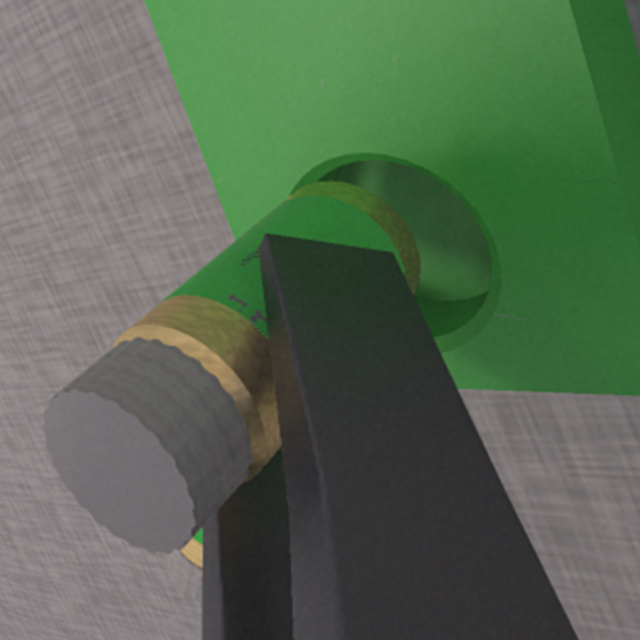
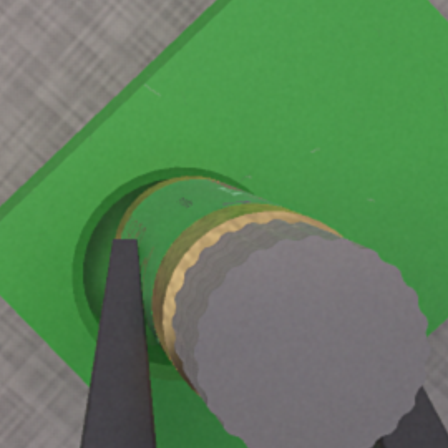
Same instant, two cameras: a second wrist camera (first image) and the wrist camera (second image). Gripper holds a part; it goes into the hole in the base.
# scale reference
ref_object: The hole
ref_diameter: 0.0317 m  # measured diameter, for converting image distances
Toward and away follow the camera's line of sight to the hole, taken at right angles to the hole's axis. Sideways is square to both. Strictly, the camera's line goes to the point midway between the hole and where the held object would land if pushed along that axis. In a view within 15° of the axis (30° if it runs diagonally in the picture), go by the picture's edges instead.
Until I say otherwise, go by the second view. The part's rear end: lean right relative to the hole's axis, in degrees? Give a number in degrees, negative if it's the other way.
-1

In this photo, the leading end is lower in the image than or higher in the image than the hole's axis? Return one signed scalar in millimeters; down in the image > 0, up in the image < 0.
-4.7

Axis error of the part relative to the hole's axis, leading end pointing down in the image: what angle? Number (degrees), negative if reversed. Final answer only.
0

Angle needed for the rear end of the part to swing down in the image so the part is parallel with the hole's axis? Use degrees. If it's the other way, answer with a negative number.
0

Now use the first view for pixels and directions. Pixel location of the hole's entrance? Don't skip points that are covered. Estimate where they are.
[382, 257]

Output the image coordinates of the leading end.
[350, 245]

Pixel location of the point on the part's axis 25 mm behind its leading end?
[268, 324]

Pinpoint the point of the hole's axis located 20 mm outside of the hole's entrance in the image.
[321, 318]

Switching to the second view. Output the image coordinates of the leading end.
[187, 249]

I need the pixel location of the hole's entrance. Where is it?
[180, 275]

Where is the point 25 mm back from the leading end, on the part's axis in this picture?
[224, 279]

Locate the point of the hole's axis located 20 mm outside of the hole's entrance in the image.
[208, 301]

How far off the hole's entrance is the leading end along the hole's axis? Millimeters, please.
2.5 mm

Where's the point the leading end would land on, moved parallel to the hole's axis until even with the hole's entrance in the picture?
[184, 246]

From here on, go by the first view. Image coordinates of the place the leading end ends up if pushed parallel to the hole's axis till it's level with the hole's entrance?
[357, 238]
